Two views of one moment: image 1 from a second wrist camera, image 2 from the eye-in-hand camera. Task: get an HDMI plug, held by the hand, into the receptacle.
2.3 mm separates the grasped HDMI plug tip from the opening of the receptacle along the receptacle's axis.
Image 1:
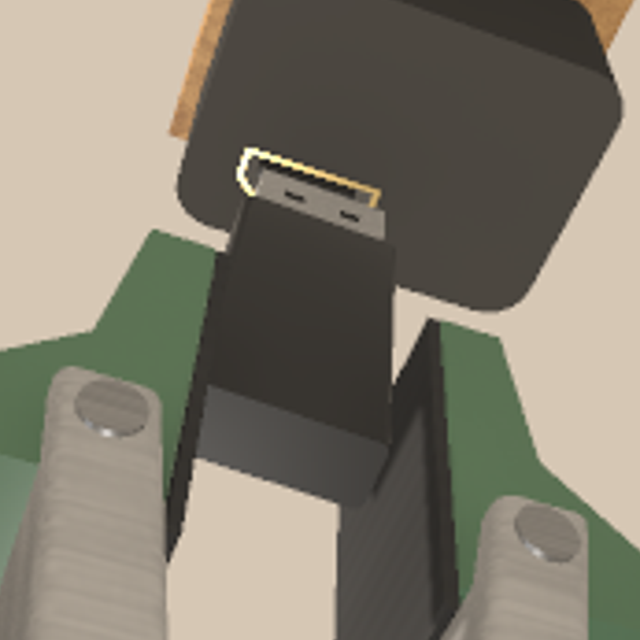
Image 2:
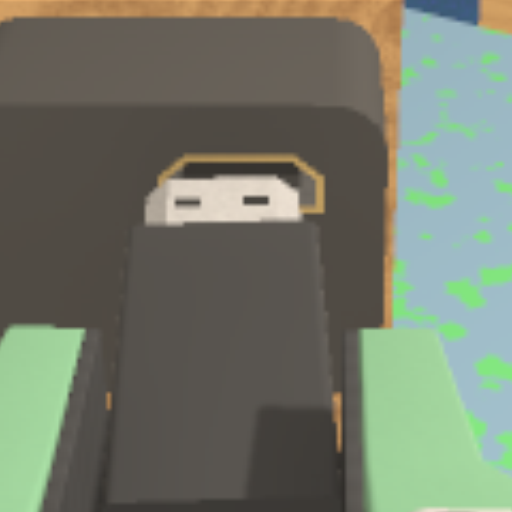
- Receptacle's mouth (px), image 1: (305, 191)
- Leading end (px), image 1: (318, 206)
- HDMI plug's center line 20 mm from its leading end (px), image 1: (303, 300)
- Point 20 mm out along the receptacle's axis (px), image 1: (295, 296)
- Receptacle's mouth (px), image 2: (240, 185)
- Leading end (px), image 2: (222, 196)
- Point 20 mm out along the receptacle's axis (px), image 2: (228, 302)
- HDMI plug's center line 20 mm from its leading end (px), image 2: (223, 330)
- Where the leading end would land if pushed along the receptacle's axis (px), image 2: (224, 185)
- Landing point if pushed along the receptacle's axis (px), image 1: (318, 195)

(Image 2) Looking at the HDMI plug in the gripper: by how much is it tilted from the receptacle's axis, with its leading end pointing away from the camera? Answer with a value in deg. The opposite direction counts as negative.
-3

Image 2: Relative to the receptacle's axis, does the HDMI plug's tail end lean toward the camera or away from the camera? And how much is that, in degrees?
3 degrees away

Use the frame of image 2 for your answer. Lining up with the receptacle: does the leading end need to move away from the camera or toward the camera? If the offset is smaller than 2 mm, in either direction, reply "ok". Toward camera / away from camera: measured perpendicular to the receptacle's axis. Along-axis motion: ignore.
ok

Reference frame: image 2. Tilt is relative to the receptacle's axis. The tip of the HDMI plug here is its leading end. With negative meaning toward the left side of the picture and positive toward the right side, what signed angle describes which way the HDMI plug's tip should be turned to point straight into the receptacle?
+4°

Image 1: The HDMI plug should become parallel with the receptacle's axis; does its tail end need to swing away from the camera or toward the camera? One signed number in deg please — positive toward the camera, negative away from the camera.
-5

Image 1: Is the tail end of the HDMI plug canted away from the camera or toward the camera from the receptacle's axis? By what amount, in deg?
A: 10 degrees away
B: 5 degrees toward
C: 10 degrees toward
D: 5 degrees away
B
